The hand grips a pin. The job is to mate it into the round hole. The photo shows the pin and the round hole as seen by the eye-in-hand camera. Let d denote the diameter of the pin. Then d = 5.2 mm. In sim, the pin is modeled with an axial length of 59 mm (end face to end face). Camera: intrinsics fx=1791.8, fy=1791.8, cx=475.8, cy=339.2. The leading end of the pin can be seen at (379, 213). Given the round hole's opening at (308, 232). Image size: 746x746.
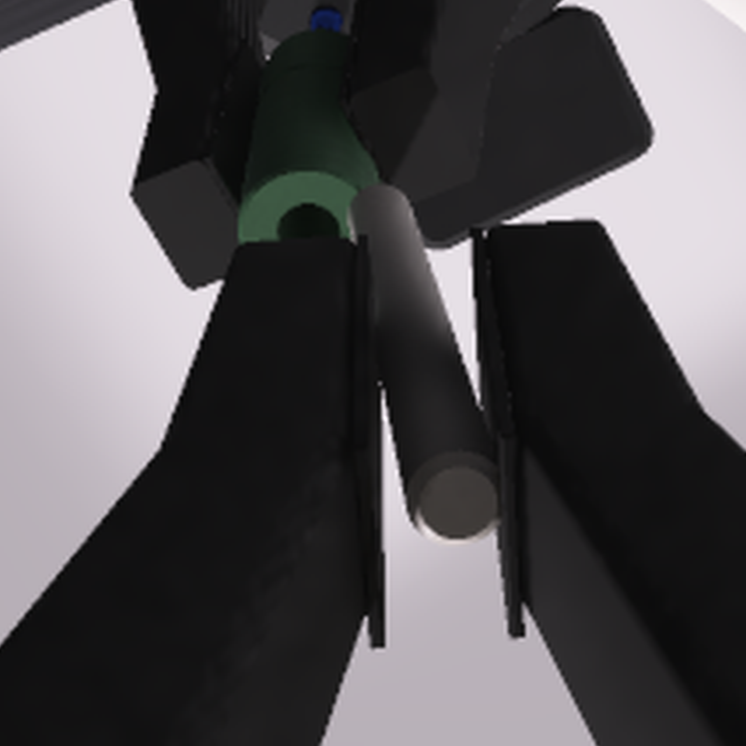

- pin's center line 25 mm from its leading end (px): (403, 303)
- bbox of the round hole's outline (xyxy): [277, 203, 340, 260]
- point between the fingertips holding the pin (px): (425, 316)
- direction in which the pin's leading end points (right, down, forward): [-0.12, -0.31, 0.94]
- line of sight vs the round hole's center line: 26.5°
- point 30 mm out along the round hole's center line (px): (292, 419)
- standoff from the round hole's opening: 7.7 mm
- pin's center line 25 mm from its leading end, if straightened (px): (377, 372)
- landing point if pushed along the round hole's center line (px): (379, 173)

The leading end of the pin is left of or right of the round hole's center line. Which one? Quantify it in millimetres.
5.8 mm right

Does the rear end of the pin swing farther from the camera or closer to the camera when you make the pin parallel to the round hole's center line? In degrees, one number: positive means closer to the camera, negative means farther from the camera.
-12.0

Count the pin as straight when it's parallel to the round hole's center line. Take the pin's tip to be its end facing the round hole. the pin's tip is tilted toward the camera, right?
no

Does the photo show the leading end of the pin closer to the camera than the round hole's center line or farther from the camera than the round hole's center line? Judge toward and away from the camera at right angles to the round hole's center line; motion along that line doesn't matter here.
closer

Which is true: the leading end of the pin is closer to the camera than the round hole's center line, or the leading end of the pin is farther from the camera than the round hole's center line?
closer
